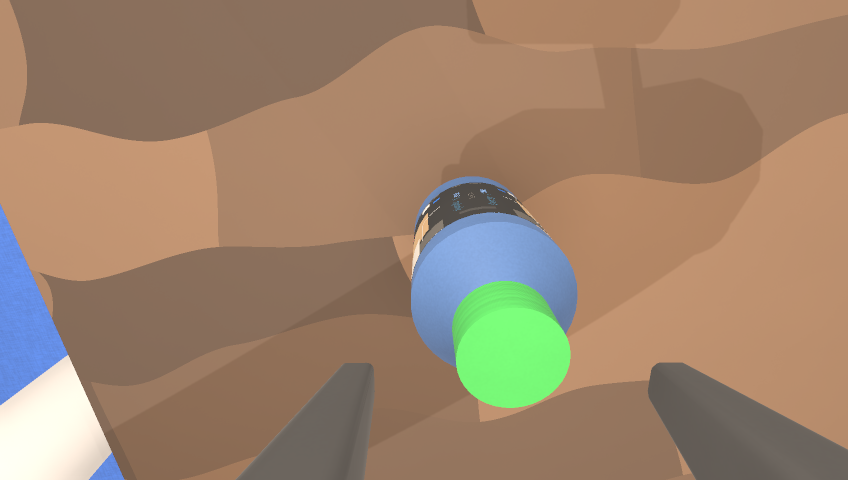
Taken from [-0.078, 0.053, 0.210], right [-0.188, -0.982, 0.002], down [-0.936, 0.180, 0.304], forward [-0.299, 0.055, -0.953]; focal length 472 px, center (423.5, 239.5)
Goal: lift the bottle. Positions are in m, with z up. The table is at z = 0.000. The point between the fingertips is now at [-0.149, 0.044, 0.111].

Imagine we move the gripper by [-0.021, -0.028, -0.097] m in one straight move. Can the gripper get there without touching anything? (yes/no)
no

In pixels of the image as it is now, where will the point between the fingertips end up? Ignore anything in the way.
[540, 281]

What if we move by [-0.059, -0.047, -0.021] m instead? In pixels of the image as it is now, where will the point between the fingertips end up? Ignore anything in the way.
[671, 474]

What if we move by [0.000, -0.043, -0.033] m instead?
[634, 294]
